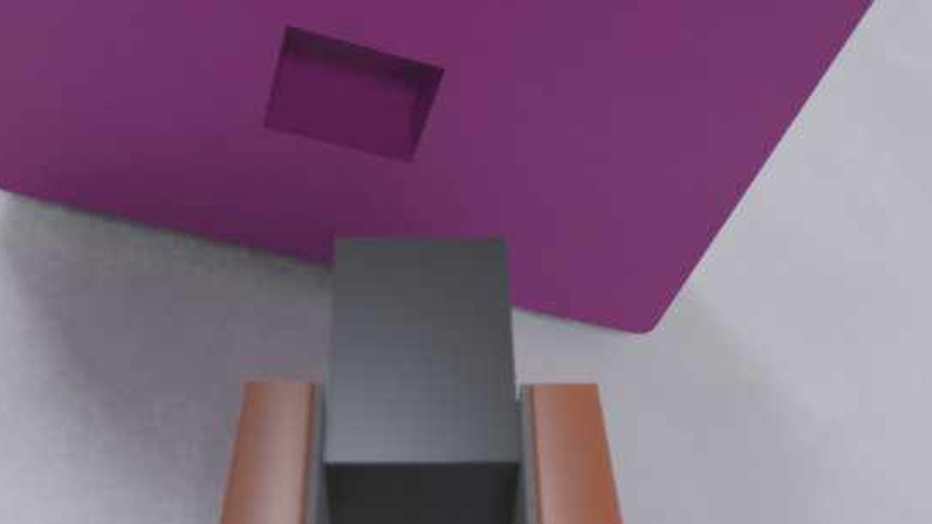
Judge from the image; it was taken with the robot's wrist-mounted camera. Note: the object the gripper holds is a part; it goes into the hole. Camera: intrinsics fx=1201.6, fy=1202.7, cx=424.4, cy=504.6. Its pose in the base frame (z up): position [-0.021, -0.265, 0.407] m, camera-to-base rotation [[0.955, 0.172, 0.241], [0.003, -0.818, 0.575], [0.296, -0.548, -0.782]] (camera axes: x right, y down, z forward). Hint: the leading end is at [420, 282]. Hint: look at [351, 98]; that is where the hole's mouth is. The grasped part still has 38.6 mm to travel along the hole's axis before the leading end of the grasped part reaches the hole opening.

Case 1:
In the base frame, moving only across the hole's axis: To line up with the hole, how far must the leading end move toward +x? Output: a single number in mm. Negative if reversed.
-9.5
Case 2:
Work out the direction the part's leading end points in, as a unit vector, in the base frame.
[-0.01, 1.00, 0.00]
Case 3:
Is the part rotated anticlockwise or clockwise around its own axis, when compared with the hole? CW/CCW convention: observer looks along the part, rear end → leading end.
Anticlockwise
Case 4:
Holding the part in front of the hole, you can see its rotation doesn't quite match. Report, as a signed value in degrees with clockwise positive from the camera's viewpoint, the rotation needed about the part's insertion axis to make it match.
+16.9 degrees
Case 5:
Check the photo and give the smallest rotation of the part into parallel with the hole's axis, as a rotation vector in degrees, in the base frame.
[0, 0, -1]
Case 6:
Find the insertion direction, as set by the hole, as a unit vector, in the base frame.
[0.00, 1.00, 0.00]
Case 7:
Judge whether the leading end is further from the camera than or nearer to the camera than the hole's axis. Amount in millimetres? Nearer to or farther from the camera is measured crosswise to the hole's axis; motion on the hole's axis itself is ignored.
1.5 mm nearer
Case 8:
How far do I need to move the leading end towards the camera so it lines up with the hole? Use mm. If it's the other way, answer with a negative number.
-1.5
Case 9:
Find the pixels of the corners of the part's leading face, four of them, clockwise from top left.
[335, 237], [506, 237], [499, 324], [341, 324]
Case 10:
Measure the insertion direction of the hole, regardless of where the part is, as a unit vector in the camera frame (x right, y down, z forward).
[0.00, -0.82, 0.57]
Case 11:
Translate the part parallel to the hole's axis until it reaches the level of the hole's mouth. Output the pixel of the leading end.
[422, 93]
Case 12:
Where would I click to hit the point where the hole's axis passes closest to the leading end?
[340, 287]
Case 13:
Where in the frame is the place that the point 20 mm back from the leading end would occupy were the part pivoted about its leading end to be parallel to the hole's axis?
[420, 403]
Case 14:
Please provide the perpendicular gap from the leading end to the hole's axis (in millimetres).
10.3
